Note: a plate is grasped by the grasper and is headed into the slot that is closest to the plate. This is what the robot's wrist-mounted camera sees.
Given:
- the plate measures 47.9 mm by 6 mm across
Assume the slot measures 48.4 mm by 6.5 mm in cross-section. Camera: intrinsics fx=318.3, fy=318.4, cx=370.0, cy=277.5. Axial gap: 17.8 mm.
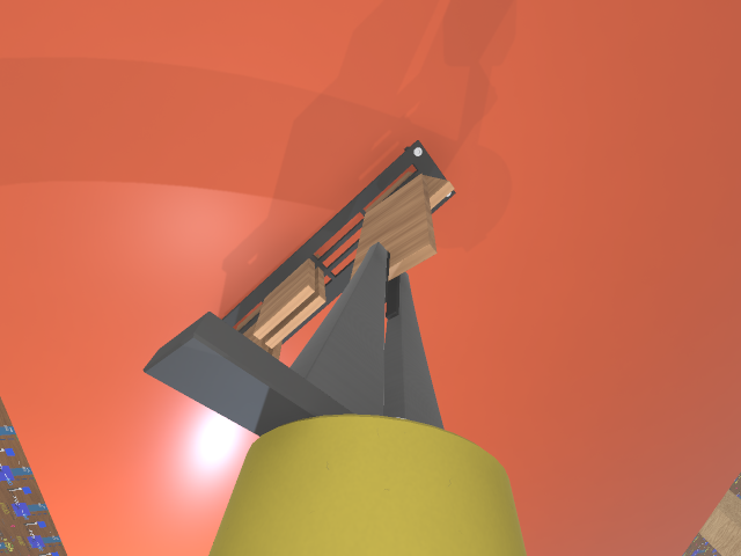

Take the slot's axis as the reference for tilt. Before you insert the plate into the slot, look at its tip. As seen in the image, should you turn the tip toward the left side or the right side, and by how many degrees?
The left side, 14.2 degrees
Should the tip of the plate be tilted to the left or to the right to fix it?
The tip should be tilted to the left.
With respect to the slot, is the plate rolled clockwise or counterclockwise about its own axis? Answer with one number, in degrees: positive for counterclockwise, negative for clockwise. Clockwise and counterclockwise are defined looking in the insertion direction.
-0.6
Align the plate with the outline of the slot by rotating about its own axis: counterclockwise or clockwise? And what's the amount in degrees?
Counterclockwise, 0.6 deg
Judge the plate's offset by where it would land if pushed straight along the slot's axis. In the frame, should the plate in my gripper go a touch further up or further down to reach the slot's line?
up
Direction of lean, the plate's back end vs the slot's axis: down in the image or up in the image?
Down
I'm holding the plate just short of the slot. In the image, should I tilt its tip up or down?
Down
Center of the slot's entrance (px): (390,189)
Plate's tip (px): (394,197)
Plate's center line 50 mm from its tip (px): (392,234)
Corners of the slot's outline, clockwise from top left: (363,208), (413,163), (418,170), (368,215)
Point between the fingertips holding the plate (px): (389,260)
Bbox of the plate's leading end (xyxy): [365, 173, 426, 219]
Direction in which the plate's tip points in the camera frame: [0.09, -0.61, 0.79]
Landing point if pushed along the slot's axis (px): (388,194)
